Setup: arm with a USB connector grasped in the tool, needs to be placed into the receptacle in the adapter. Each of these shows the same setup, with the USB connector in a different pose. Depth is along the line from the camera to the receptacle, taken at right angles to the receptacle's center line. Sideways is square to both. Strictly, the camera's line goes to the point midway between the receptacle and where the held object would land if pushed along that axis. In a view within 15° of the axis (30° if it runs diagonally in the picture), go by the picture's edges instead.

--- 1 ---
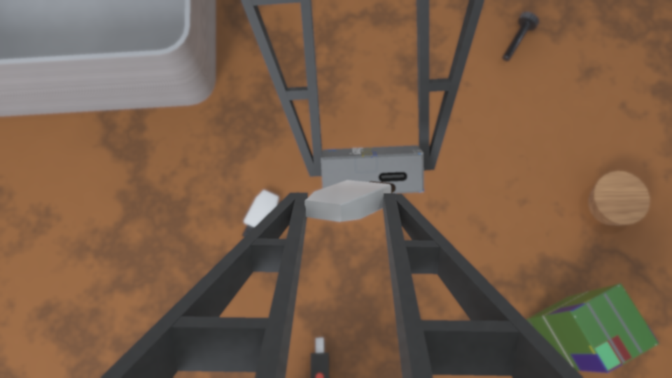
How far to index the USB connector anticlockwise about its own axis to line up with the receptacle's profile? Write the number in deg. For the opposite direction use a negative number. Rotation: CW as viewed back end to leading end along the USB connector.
1
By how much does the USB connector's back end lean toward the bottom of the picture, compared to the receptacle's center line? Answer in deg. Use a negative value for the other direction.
0
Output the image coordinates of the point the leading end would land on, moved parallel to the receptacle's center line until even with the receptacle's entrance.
(377, 169)
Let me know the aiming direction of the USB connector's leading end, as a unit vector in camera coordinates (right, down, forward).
[0.53, -0.19, 0.83]

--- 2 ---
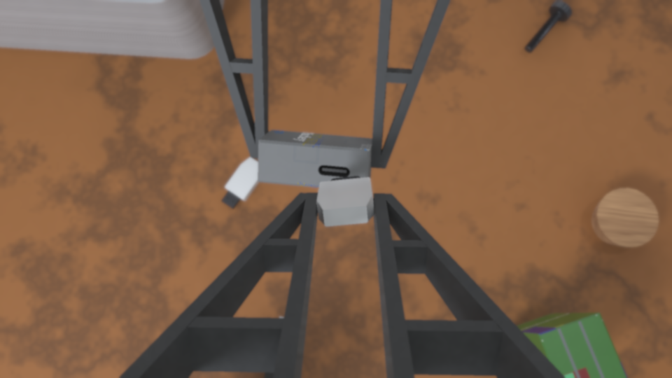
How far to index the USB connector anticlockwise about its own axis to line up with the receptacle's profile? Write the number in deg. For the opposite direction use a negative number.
-10
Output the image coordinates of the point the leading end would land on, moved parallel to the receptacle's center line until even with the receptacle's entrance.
(347, 176)
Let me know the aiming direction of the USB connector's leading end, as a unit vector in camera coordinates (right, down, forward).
[0.02, -0.28, 0.96]

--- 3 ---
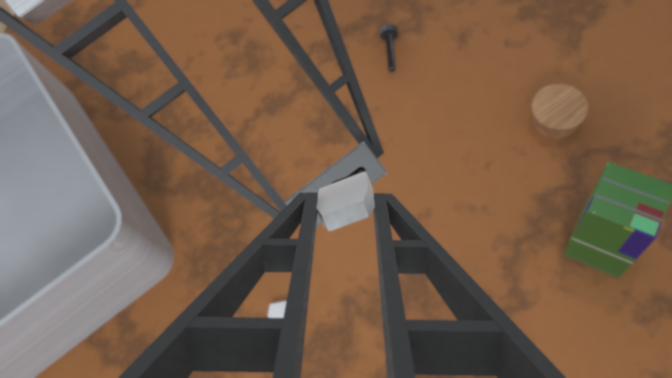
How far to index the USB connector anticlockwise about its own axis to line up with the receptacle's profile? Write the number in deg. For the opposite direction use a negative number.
15
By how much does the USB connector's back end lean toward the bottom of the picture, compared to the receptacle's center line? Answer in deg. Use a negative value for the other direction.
17
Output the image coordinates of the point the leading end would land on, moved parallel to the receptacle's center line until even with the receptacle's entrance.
(337, 183)
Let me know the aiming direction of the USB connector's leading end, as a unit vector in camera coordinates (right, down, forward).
[0.02, -0.28, 0.96]

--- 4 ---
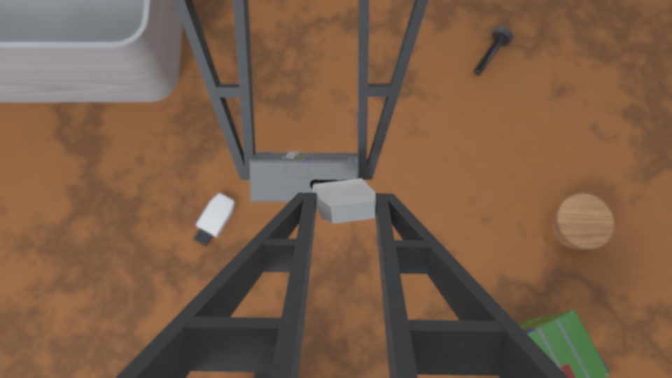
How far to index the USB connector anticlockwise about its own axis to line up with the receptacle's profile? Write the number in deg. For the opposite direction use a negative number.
-6
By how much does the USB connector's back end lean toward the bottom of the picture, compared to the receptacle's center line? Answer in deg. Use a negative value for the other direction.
1
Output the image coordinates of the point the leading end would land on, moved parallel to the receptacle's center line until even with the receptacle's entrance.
(335, 177)
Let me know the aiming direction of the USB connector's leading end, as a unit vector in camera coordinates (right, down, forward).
[-0.15, -0.21, 0.97]

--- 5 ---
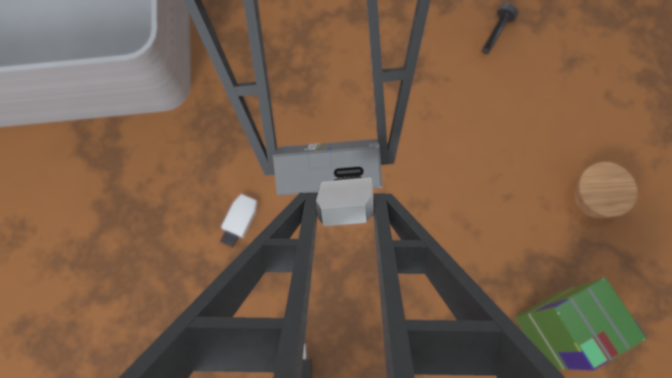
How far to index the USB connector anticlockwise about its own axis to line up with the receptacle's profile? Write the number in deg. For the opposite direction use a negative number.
-1
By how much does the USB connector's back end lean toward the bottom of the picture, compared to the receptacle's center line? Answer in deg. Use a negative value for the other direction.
4
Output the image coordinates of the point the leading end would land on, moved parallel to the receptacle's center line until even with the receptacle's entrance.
(348, 172)
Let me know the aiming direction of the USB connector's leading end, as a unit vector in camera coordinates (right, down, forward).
[0.05, -0.27, 0.96]

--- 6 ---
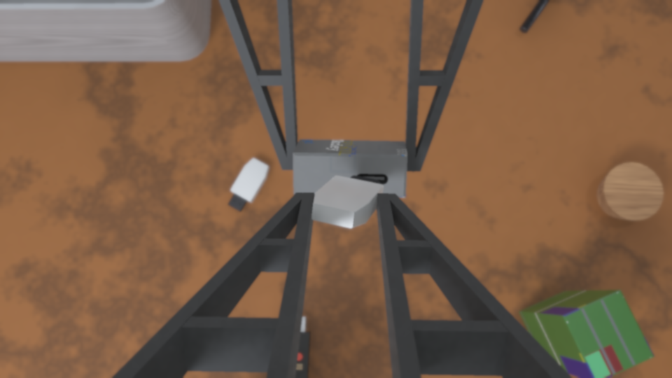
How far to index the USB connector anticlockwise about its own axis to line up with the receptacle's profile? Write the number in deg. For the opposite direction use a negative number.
6
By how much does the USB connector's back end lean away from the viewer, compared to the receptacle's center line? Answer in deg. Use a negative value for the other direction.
-1
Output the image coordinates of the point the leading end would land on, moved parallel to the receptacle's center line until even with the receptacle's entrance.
(365, 177)
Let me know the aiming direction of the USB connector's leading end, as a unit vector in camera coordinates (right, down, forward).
[0.30, -0.28, 0.91]

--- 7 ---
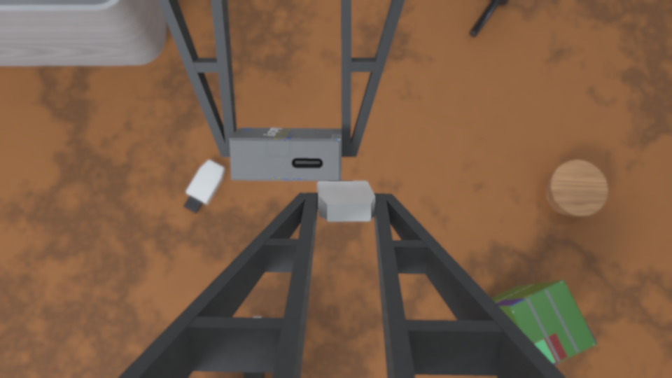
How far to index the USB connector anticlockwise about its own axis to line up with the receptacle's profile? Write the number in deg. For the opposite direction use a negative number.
0
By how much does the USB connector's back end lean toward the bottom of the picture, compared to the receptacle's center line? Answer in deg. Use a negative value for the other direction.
-4
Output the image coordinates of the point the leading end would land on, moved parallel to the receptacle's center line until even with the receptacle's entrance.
(340, 177)
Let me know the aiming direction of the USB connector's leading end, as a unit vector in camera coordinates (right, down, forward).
[-0.06, -0.22, 0.97]

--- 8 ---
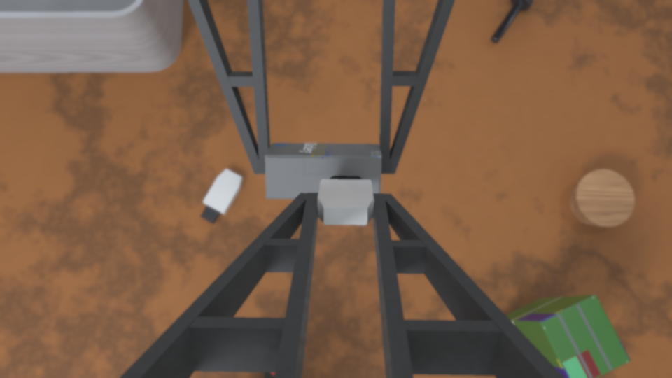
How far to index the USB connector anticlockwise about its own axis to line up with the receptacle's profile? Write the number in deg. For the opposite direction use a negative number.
0
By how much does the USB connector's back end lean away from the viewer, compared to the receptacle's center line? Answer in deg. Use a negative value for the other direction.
0
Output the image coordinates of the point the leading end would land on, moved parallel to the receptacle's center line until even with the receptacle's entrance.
(345, 181)
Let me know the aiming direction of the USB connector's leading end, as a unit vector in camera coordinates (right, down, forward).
[0.02, -0.28, 0.96]
